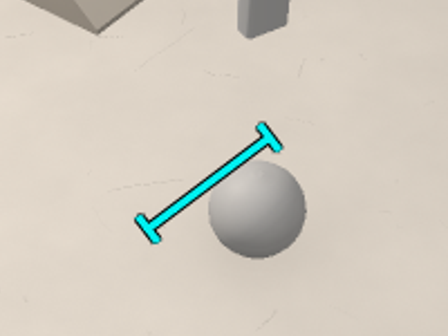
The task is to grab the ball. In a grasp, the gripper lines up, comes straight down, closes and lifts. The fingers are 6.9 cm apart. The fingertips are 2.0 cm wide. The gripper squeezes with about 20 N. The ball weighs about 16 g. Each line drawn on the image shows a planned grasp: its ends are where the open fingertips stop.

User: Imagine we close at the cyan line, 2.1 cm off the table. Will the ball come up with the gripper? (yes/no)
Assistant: no
